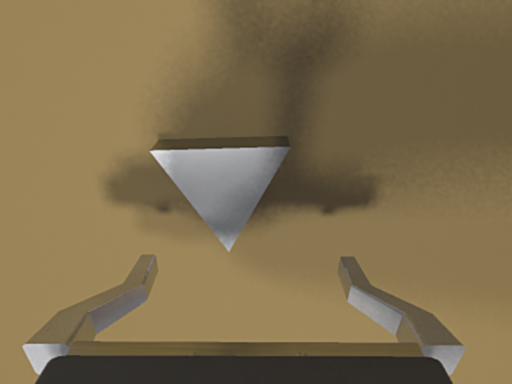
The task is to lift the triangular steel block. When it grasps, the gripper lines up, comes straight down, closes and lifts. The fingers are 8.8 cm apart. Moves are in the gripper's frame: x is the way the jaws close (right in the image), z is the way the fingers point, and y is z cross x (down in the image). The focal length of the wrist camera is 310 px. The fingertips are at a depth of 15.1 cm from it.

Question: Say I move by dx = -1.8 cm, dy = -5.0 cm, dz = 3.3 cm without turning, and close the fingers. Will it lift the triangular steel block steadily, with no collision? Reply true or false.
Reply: true
